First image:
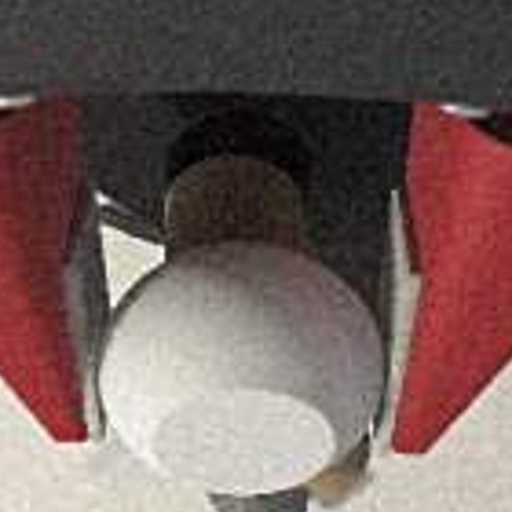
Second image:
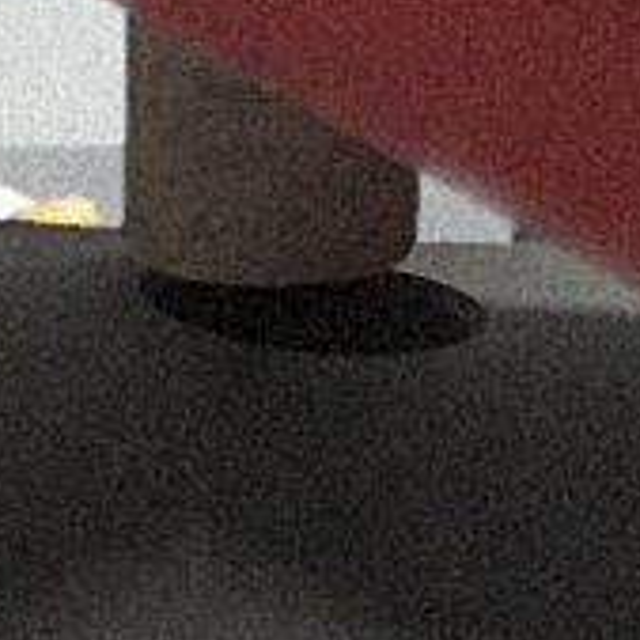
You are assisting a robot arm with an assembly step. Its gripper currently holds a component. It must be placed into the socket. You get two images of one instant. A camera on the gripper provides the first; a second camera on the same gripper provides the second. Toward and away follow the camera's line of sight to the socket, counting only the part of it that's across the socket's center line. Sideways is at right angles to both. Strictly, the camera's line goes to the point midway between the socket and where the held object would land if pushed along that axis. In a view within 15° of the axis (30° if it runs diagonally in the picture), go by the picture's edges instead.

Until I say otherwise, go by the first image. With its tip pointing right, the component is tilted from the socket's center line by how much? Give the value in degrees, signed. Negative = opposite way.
-2.9
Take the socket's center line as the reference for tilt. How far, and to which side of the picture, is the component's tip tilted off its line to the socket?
2.9° to the left
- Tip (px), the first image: (233, 203)
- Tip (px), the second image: (269, 249)
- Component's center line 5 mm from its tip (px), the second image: (272, 171)
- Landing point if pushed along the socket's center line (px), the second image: (265, 277)
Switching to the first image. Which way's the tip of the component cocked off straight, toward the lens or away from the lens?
Toward
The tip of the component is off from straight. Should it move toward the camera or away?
away
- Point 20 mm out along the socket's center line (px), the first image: (240, 257)
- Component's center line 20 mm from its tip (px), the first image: (238, 302)
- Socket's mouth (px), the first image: (242, 169)
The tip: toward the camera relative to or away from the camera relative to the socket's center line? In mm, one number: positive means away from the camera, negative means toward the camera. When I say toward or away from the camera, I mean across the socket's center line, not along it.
4.8
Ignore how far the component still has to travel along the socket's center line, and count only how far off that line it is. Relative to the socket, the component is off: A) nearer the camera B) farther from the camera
B
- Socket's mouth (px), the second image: (314, 298)
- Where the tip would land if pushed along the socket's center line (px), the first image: (233, 196)
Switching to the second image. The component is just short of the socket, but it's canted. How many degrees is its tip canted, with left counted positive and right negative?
-5.0°
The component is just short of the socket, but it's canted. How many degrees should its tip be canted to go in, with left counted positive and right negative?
+5.0°
